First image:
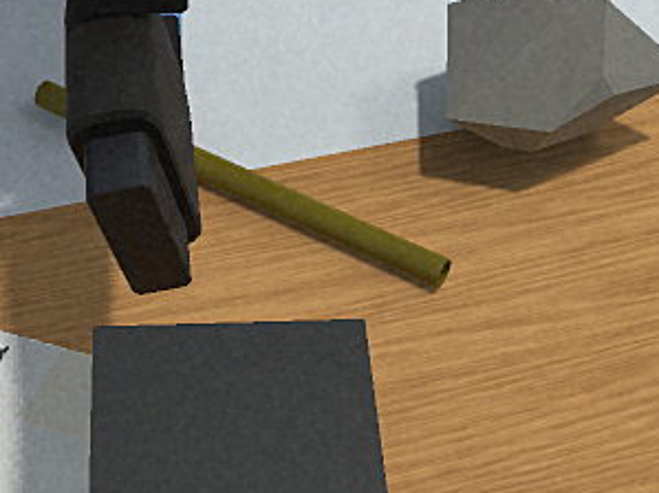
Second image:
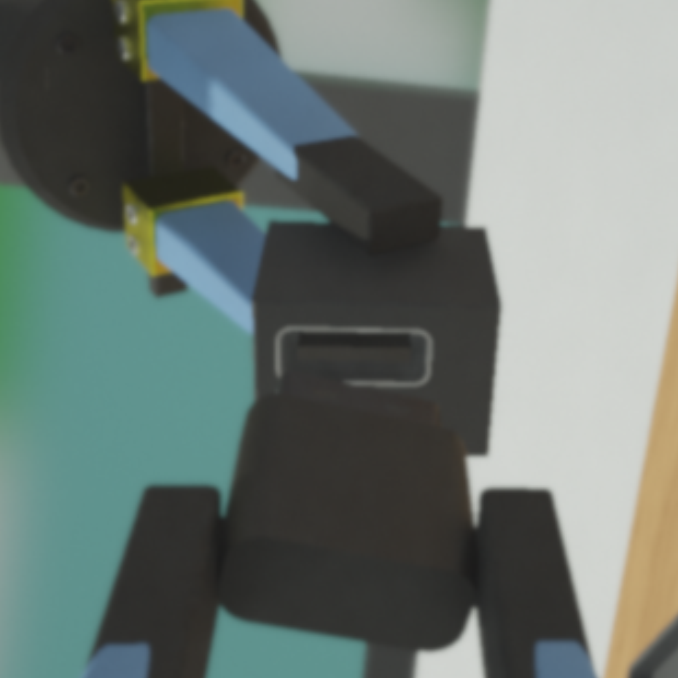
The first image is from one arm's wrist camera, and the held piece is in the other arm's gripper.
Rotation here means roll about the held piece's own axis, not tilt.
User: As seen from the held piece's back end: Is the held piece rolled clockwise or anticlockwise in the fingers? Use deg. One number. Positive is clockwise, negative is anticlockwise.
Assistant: 13

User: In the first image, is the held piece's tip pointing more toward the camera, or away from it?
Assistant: toward

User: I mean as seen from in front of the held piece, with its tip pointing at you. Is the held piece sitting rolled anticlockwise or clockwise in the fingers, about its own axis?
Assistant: anticlockwise
